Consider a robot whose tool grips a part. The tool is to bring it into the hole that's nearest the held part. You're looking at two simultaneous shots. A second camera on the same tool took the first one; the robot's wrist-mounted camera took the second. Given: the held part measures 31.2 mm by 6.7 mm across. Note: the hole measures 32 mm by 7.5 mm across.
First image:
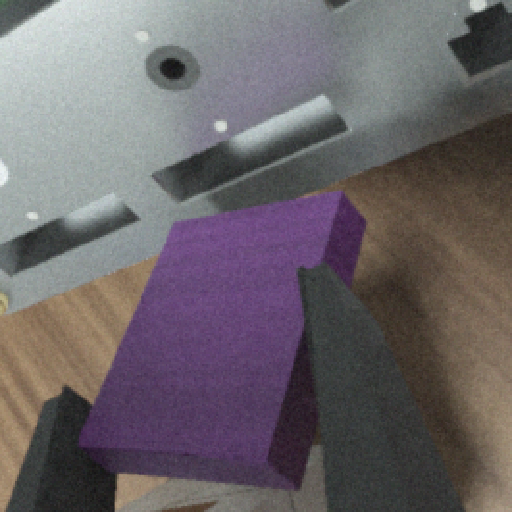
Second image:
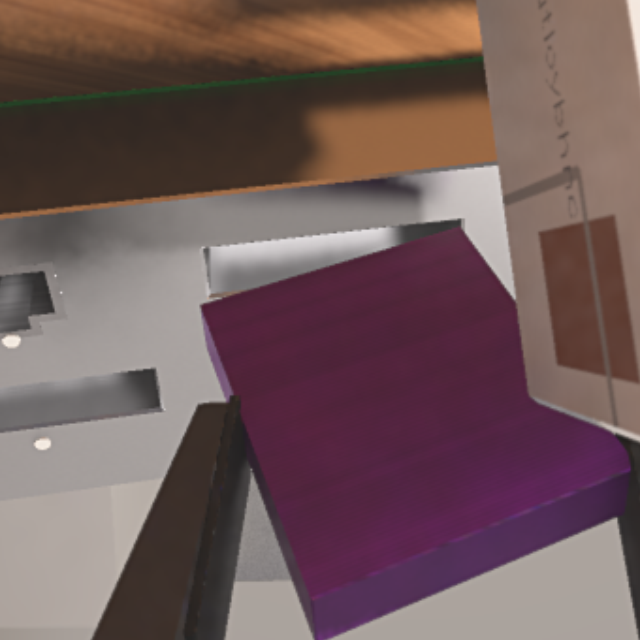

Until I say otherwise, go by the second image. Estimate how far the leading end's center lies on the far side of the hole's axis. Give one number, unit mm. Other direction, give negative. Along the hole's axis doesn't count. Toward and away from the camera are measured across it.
-5.0
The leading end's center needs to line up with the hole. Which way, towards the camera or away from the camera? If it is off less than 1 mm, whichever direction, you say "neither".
away
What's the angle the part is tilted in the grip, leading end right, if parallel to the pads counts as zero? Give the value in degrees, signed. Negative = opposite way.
-24
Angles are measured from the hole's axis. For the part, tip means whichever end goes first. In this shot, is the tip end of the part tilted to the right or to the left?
It's tilted to the left.
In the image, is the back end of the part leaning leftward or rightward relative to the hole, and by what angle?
Rightward, 15°
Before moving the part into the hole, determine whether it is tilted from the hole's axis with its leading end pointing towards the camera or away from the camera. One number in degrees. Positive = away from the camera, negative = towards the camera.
-1
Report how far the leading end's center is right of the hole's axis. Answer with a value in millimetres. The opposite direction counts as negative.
-0.4
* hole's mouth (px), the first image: (246, 154)
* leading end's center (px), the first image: (263, 220)
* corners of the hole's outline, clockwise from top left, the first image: (152, 175), (323, 96), (350, 131), (180, 204)
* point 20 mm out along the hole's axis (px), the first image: (234, 252)
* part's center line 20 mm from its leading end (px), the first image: (221, 340)
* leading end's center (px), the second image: (336, 284)
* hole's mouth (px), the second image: (335, 258)
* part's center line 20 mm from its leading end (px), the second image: (405, 412)
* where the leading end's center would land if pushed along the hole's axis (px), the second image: (328, 228)
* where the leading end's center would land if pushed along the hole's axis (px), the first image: (268, 173)
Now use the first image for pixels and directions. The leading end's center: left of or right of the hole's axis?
right
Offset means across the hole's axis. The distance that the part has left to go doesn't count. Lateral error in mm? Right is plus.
3.6 mm
